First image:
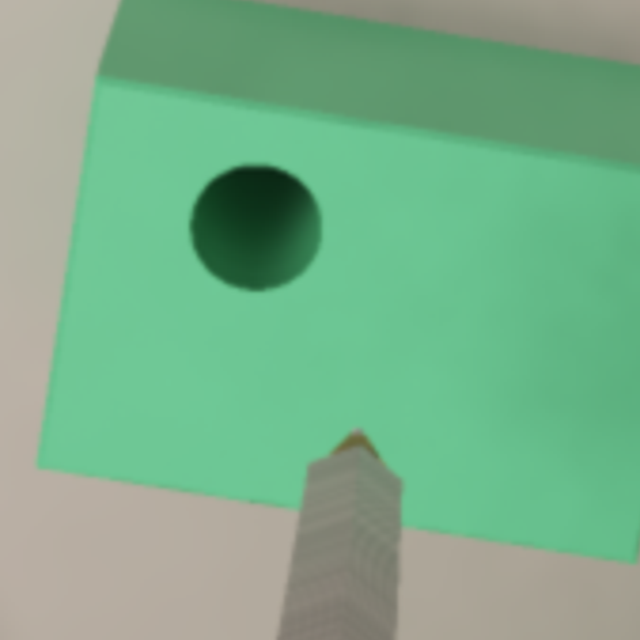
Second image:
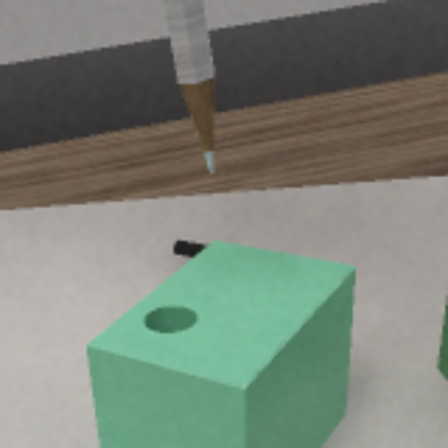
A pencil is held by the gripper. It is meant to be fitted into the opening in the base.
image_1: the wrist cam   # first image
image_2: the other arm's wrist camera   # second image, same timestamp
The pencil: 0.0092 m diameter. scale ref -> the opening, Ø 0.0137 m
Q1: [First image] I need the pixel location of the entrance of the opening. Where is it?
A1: [256, 227]

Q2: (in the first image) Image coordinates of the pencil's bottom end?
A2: [358, 432]

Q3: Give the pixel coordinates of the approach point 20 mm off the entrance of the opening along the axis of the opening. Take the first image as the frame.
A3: [252, 288]

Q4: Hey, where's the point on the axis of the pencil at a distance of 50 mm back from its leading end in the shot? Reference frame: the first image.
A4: [339, 603]

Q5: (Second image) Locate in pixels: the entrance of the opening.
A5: [170, 319]

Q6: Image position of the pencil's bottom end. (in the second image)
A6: [212, 172]

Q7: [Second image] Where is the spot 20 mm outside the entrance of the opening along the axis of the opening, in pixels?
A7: [165, 246]

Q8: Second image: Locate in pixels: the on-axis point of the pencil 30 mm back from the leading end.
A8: [189, 39]

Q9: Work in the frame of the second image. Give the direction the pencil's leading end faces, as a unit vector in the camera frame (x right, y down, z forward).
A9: [0.23, 0.81, 0.54]

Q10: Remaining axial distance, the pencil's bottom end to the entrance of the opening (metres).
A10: 0.0351 m

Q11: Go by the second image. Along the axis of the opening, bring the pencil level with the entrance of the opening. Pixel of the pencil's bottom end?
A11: [216, 305]

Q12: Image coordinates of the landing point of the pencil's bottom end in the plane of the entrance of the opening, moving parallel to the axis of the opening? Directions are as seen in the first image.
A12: [351, 310]

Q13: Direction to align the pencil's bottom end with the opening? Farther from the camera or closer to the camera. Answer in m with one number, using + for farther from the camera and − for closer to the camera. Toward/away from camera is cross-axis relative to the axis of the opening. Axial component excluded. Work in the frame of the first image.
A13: -0.0089

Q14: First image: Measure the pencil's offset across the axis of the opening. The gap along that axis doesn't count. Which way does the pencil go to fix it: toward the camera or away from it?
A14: Toward the camera, 8.9 mm.

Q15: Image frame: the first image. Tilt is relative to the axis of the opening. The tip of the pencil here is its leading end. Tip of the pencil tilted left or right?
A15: Right

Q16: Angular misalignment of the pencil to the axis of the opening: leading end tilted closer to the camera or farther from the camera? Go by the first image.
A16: farther

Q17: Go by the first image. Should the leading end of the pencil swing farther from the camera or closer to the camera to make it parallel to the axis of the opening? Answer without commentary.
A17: closer

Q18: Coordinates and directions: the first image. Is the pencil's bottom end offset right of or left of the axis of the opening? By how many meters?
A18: right, 0.0098 m

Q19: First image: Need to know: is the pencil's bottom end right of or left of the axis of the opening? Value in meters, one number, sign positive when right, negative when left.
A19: 0.0098

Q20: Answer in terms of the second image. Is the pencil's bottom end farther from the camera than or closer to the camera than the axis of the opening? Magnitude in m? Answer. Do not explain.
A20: farther, 0.0058 m
